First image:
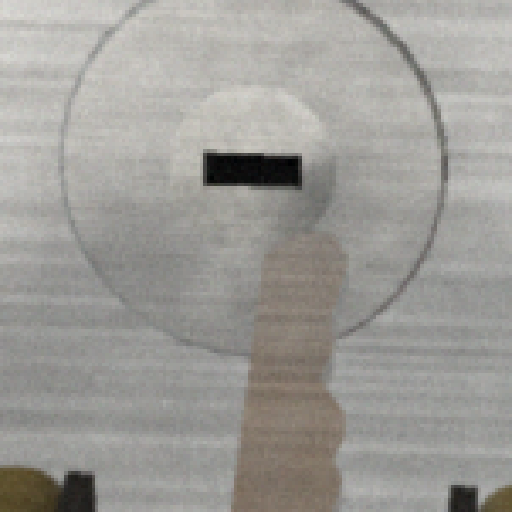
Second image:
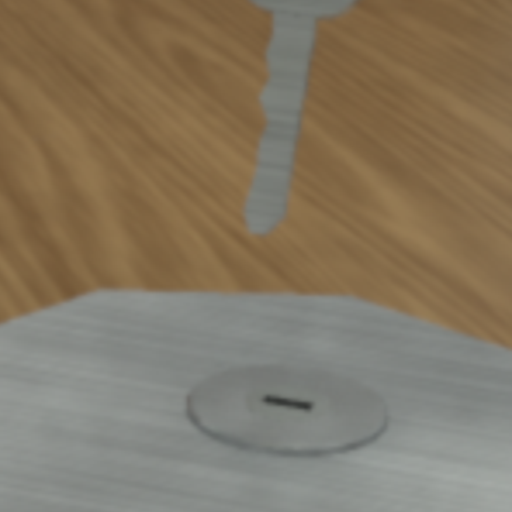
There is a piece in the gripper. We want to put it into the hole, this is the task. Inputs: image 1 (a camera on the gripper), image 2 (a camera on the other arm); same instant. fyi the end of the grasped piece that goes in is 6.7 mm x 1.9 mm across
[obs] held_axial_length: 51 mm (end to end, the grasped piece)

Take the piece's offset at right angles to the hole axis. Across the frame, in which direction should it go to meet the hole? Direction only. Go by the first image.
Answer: left

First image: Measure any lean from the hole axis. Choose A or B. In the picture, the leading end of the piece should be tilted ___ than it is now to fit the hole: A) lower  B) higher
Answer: A
